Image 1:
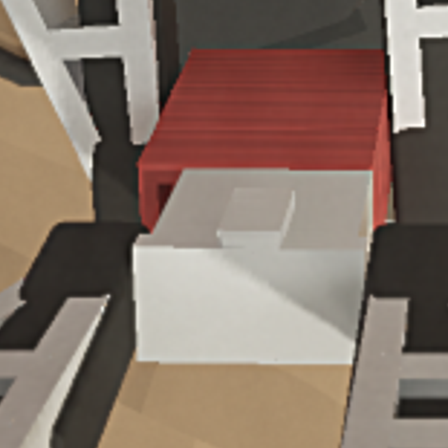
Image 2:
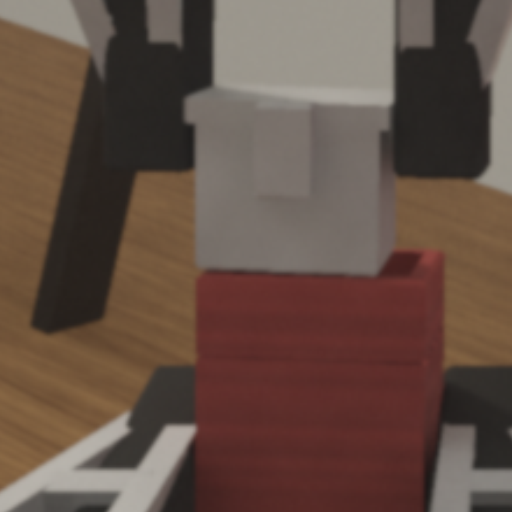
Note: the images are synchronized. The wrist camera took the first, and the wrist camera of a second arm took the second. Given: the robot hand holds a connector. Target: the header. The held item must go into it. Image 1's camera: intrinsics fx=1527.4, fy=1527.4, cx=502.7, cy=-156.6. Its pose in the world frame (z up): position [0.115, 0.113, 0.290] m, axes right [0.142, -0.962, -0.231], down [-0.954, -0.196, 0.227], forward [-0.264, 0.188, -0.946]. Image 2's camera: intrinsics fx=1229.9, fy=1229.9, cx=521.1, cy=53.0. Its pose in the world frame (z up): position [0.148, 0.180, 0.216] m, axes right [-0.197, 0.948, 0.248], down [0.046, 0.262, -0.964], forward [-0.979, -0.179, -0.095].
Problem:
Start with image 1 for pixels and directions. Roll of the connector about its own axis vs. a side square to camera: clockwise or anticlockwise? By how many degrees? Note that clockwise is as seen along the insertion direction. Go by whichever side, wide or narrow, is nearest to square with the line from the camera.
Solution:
18° anticlockwise
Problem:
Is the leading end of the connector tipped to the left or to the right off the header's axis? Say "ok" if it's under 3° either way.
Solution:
ok
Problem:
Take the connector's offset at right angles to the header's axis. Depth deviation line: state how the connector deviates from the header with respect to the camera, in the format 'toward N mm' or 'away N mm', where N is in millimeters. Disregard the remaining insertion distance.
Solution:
toward 2.4 mm
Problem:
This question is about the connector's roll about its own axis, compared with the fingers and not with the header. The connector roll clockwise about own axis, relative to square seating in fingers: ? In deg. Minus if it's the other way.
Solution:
0
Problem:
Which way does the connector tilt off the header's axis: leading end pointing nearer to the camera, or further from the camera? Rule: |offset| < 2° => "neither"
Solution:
further
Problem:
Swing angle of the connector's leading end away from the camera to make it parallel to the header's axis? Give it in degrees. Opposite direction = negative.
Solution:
-3
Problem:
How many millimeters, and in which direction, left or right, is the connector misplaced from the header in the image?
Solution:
1.4 mm, right
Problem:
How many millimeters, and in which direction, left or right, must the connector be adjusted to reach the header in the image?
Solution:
1.4 mm, left
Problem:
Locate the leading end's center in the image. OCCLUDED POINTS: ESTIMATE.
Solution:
[280, 217]
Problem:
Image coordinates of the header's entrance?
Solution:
[257, 235]
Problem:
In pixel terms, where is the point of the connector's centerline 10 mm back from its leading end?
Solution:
[259, 278]
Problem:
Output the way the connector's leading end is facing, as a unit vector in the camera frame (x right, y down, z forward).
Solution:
[0.01, -0.22, 0.98]
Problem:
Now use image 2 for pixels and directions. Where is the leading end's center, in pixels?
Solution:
[298, 259]
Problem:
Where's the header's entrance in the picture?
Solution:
[326, 260]
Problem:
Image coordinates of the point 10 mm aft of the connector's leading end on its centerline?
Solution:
[299, 142]
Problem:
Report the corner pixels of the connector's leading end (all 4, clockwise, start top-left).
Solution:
[194, 269], [226, 242], [394, 250], [377, 277]
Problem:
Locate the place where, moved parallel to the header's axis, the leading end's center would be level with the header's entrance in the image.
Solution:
[298, 265]
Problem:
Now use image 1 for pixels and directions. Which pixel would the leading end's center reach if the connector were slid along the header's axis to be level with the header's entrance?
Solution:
[281, 214]
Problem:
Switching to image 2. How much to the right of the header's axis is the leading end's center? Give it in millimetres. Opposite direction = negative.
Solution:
-2.4
